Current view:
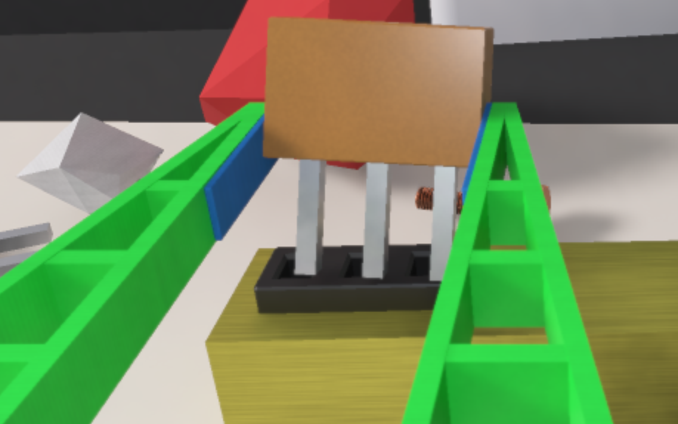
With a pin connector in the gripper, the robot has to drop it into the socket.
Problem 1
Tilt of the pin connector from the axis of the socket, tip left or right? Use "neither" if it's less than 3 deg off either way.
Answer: Left

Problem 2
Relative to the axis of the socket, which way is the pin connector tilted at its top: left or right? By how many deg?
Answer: 9.6 deg right

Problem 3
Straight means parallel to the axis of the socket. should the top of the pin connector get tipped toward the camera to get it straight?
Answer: yes

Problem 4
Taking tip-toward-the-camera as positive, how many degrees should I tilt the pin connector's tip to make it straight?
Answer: -19.1 degrees

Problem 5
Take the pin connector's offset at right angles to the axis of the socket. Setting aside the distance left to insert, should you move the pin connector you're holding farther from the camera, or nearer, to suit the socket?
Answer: Farther

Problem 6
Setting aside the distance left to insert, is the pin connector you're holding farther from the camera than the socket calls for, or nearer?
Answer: Nearer

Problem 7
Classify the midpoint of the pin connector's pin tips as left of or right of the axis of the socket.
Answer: Right

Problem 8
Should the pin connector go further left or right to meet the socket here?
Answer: left

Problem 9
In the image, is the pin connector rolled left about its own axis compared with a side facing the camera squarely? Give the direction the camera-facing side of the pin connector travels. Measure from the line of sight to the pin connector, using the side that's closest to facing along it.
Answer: Yes

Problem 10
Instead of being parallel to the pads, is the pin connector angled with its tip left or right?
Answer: Left

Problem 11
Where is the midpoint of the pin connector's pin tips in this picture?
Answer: (375, 274)

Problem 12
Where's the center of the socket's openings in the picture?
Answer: (363, 264)

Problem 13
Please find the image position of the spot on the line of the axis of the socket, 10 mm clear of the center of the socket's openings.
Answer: (357, 219)

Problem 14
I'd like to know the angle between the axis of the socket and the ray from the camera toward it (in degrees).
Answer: 54.1

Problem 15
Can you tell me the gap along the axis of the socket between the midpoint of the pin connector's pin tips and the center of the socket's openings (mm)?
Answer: 1.5

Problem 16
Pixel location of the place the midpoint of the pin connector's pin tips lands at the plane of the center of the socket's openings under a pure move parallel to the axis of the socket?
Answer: (376, 281)
